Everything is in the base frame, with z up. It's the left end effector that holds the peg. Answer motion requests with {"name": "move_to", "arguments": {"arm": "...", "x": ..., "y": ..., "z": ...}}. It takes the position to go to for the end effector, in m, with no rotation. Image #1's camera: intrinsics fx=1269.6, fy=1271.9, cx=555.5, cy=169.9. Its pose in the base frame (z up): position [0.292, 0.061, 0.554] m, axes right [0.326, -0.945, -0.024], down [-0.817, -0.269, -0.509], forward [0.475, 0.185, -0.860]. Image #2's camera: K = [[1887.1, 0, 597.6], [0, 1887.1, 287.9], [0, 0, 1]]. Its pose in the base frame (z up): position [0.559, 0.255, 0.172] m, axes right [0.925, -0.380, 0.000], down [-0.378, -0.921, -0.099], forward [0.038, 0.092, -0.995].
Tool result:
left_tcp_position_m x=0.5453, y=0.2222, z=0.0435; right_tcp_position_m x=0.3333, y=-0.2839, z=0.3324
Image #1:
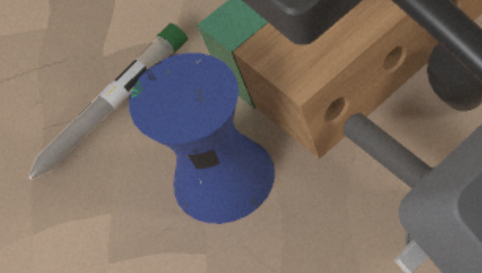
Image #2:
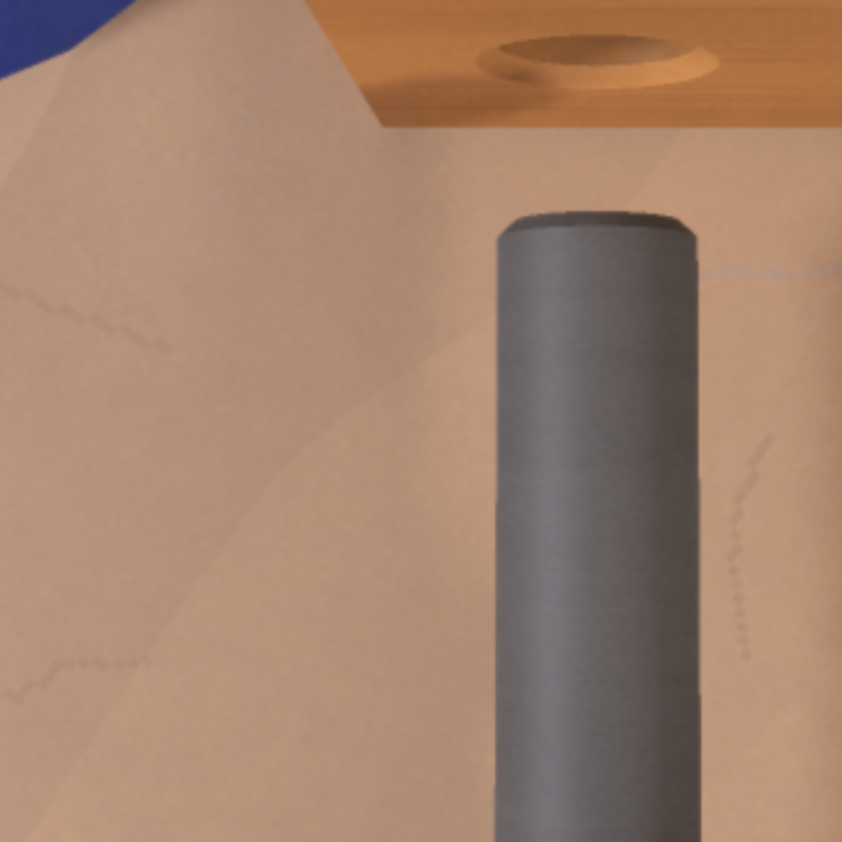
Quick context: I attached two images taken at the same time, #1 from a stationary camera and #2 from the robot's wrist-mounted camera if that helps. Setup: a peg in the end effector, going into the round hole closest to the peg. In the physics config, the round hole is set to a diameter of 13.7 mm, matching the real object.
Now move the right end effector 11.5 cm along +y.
{"name": "move_to", "arguments": {"arm": "right", "x": 0.3333, "y": -0.1689, "z": 0.3324}}
